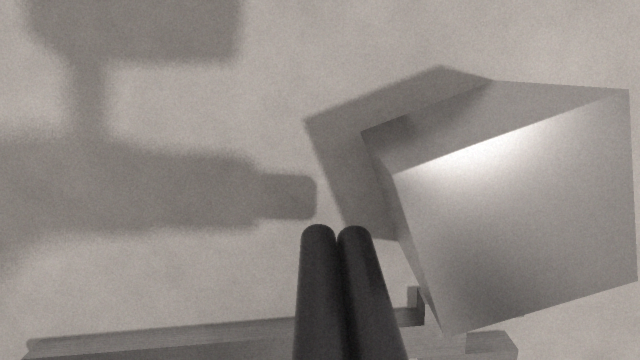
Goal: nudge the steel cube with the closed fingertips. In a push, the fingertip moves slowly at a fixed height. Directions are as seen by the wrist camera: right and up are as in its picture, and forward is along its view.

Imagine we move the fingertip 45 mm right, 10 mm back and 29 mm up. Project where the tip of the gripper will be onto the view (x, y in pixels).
(478, 165)

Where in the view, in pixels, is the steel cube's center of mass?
(473, 192)

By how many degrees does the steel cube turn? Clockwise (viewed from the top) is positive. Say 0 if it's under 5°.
34

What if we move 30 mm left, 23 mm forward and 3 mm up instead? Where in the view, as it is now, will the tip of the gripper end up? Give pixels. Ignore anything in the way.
(260, 231)

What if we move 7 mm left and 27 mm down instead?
(315, 328)
